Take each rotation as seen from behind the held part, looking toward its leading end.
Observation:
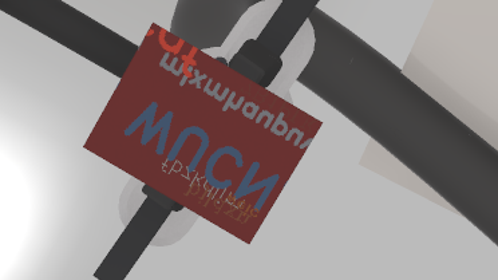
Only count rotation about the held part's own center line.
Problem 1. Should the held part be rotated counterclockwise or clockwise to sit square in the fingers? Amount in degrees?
5° counterclockwise
